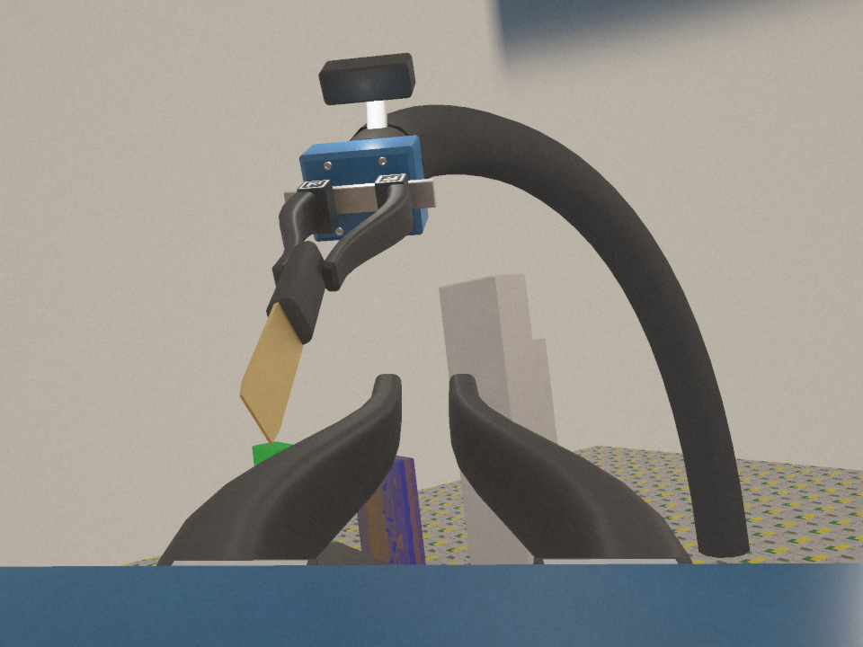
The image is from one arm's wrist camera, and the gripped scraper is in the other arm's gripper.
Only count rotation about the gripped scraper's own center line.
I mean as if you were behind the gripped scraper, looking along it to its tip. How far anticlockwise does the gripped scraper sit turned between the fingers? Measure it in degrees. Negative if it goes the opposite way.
-17
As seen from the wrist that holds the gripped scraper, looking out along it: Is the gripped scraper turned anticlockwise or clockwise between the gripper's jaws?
clockwise
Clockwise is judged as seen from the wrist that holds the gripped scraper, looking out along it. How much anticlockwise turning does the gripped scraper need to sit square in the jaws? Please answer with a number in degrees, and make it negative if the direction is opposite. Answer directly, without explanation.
17
